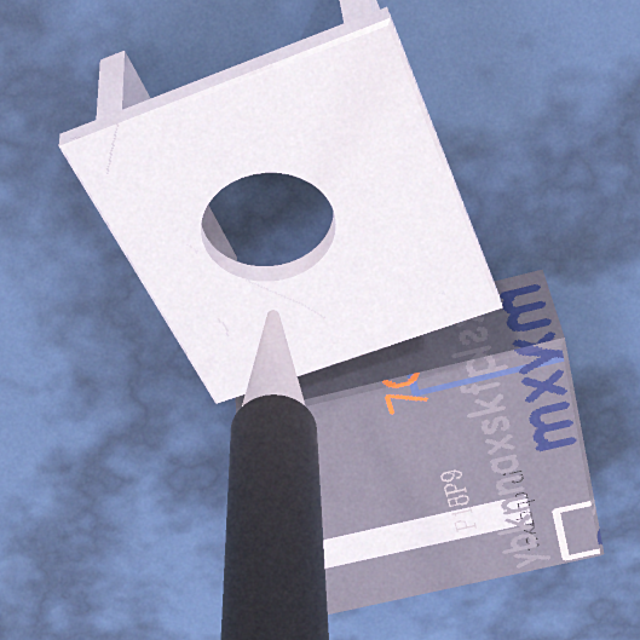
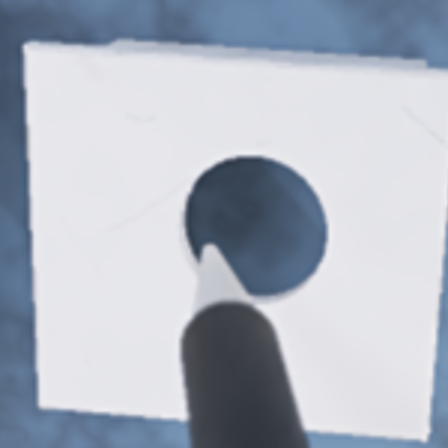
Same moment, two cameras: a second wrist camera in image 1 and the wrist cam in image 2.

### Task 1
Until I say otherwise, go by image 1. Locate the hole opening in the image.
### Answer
(268, 228)
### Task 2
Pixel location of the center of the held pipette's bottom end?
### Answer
(273, 315)
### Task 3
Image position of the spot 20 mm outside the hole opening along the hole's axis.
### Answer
(280, 356)
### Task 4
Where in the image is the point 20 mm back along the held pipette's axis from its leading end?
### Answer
(273, 418)
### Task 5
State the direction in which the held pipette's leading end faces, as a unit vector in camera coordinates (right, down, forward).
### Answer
[0.00, -0.47, 0.89]
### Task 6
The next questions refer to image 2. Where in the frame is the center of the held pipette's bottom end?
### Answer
(210, 252)
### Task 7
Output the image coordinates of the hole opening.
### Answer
(253, 231)
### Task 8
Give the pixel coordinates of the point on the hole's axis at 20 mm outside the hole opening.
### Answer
(215, 293)
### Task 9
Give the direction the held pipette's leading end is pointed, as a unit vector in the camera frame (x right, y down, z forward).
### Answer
[-0.13, -0.48, 0.87]
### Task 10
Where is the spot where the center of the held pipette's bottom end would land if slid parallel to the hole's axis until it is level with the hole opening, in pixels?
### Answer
(232, 219)
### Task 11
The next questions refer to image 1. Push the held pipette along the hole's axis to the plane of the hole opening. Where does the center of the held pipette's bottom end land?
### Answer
(267, 245)
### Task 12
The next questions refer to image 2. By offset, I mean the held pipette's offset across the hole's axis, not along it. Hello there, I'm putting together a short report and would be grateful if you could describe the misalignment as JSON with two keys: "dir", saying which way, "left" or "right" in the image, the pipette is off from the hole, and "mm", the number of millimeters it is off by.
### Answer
{"dir": "left", "mm": 2}
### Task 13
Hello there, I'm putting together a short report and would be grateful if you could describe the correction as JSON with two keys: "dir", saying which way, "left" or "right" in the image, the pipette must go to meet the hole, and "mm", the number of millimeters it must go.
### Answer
{"dir": "right", "mm": 2}
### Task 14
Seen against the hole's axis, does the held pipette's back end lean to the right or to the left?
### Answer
Right
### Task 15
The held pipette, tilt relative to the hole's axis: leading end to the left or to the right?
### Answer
Left
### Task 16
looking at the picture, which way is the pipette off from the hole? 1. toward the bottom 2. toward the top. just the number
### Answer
2
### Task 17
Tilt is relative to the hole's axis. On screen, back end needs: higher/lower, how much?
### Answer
Higher, 3°
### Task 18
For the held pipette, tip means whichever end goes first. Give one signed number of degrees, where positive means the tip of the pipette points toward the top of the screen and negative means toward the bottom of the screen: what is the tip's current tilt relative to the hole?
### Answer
3
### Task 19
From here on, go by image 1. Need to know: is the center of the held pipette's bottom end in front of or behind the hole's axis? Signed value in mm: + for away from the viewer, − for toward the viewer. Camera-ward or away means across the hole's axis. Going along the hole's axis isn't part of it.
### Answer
+2
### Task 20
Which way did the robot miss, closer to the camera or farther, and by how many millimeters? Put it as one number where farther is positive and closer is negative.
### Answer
+2 mm
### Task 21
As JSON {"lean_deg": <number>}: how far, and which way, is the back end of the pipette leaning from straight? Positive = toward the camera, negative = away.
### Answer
{"lean_deg": 14}
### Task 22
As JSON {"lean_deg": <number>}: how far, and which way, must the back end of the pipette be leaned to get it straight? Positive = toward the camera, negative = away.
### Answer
{"lean_deg": -14}
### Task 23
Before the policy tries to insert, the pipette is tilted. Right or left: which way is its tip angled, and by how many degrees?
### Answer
Right, 2 degrees
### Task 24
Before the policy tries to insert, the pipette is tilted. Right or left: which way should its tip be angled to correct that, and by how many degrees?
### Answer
Left, 2 degrees
